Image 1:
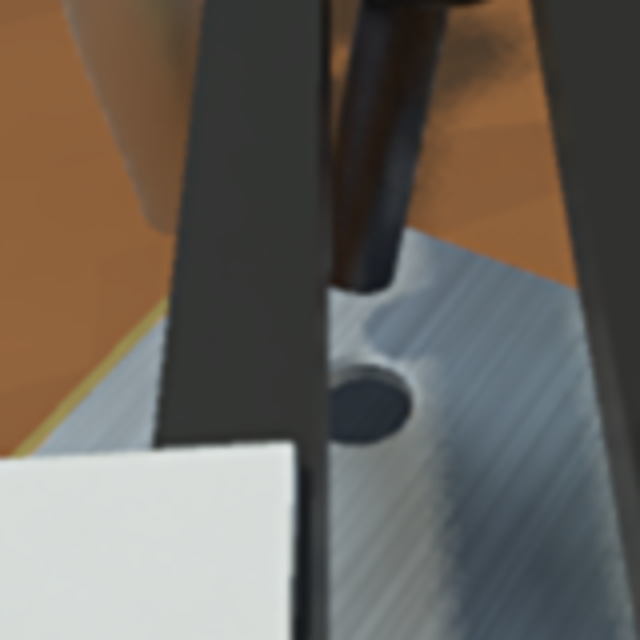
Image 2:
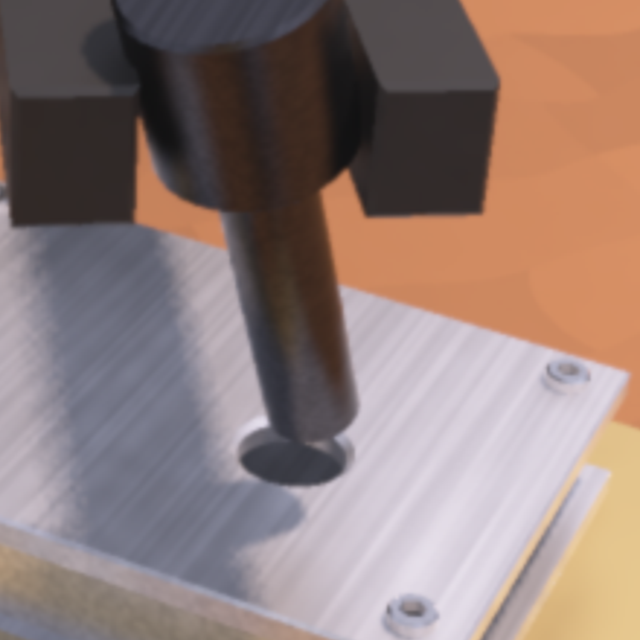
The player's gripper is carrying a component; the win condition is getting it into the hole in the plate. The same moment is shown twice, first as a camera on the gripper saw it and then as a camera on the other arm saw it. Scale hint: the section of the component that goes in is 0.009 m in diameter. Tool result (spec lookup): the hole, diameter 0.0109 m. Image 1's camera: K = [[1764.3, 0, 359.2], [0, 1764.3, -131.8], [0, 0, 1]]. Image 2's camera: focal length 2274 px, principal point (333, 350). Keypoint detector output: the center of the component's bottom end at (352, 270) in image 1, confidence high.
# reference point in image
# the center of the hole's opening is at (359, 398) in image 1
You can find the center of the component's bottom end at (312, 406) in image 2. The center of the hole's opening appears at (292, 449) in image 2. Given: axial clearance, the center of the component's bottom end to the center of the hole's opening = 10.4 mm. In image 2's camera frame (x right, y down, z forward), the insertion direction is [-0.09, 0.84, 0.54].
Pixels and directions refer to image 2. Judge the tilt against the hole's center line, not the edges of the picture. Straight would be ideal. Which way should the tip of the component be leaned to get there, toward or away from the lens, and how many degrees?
Toward the lens, 14.7°
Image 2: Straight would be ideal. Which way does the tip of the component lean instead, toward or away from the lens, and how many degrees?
Away from the lens, 14.7°
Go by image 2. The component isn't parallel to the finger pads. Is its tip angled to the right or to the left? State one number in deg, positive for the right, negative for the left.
13.9
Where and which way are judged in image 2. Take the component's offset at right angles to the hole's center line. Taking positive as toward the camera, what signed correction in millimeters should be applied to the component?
-7.3 mm
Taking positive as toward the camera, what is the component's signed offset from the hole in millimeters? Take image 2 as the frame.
+7.3 mm
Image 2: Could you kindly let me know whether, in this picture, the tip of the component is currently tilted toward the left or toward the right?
The tip is tilted toward the right.
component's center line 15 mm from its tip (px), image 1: (377, 140)
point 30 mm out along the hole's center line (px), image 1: (330, 169)
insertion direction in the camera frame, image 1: [0.09, 0.86, 0.50]
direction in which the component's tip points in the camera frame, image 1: [-0.17, 0.93, 0.32]
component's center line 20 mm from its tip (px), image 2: (281, 255)
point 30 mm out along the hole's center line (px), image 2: (320, 184)
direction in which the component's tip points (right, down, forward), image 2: [0.13, 0.68, 0.72]
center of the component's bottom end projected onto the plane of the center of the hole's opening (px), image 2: (303, 495)
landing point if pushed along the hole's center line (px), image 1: (361, 343)
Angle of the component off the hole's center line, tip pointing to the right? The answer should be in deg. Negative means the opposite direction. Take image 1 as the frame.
-16.0
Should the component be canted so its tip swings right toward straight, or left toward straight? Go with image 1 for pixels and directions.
Right
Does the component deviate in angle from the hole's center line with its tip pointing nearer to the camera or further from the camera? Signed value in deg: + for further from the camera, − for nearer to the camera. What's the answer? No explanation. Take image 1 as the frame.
-10.4
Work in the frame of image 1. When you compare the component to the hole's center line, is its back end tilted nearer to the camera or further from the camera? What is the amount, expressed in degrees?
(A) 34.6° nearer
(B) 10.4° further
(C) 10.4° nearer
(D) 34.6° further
B
